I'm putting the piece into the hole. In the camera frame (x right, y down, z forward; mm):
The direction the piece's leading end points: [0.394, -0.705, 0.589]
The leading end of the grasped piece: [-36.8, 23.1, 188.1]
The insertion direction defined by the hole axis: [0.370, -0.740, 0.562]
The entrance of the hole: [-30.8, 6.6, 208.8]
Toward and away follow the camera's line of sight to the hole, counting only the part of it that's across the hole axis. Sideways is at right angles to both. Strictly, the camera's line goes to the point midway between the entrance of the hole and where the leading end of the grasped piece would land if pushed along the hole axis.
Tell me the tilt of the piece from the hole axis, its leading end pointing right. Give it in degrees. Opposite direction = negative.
2
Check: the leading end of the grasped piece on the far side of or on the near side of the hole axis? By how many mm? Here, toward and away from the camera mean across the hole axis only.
near side, 7.6 mm
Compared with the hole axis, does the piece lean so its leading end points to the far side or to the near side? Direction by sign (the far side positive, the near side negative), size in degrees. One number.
2
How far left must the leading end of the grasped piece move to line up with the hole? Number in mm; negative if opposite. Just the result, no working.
1.0
